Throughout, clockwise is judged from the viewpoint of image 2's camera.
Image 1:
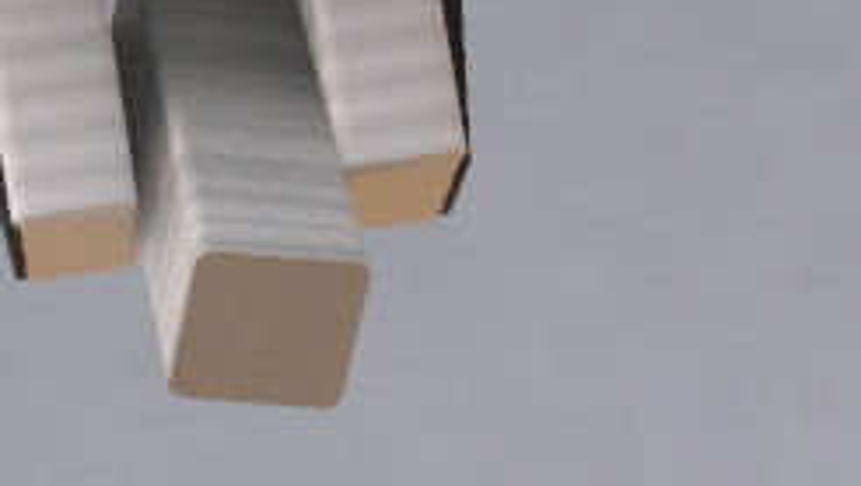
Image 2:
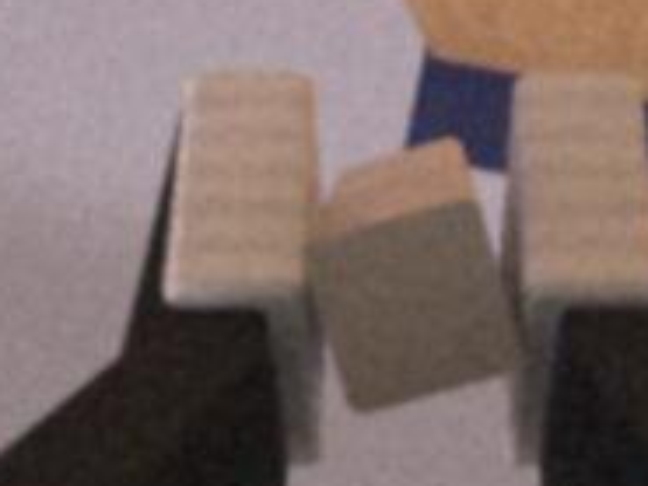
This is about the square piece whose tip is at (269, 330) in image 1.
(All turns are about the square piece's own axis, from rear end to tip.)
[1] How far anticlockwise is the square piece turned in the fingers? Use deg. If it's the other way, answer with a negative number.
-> +16
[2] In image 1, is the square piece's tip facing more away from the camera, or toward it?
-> toward
